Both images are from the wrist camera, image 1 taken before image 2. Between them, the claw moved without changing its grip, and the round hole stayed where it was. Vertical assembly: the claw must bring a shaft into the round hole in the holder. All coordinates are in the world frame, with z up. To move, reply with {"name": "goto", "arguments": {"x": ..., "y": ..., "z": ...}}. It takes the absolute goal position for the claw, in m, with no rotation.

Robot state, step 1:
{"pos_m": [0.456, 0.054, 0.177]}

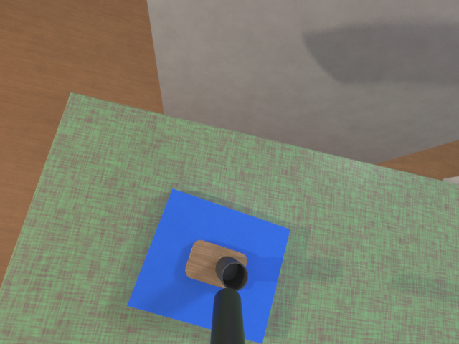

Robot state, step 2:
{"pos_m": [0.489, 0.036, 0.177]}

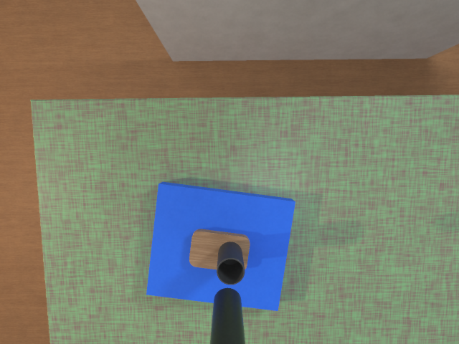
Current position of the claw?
[0.489, 0.036, 0.177]
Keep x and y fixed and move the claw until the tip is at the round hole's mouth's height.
{"name": "goto", "arguments": {"x": 0.489, "y": 0.036, "z": 0.135}}
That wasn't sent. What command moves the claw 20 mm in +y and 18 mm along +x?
{"name": "goto", "arguments": {"x": 0.507, "y": 0.056, "z": 0.177}}
